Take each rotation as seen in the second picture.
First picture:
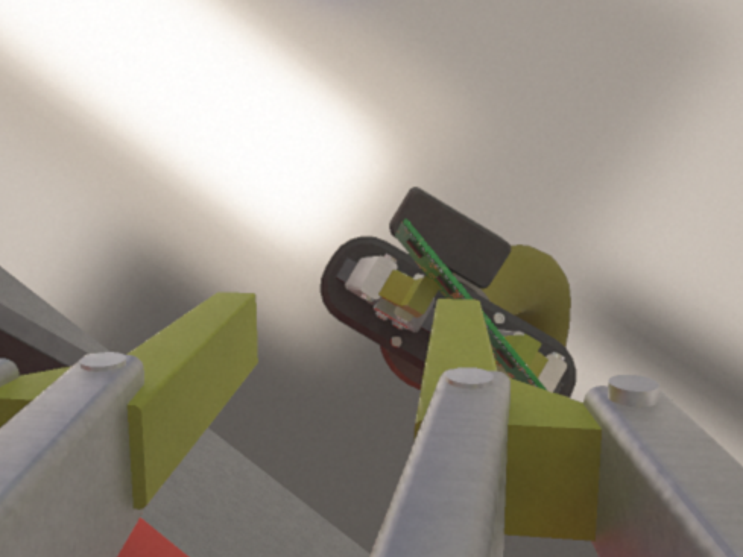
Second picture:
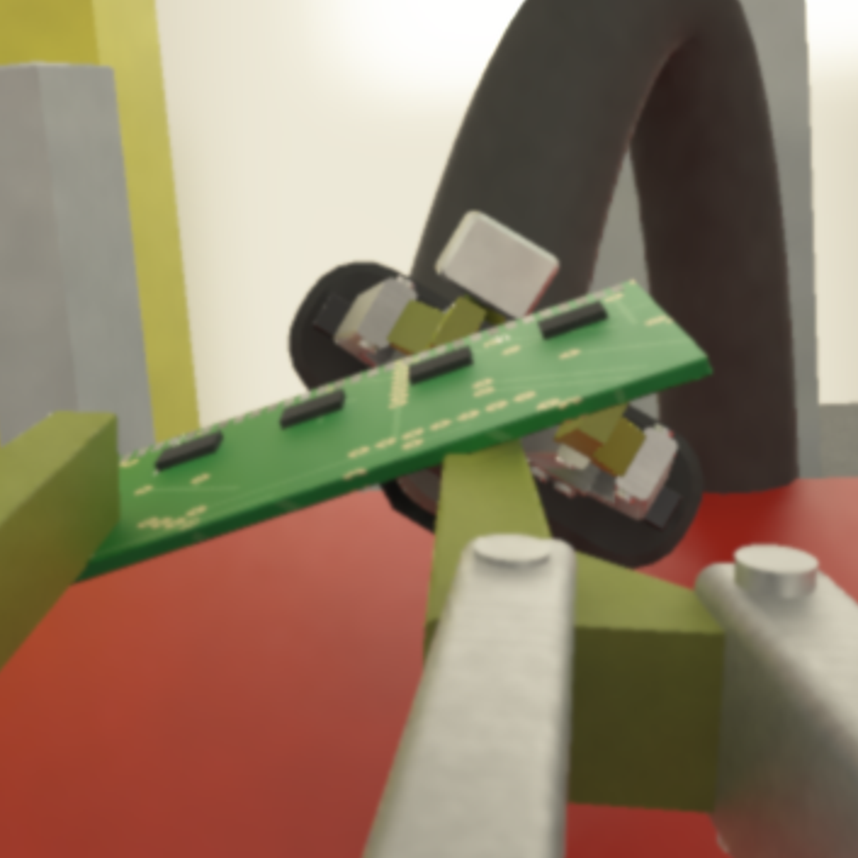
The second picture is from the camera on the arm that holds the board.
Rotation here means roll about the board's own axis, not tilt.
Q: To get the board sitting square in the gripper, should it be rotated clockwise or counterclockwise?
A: Clockwise
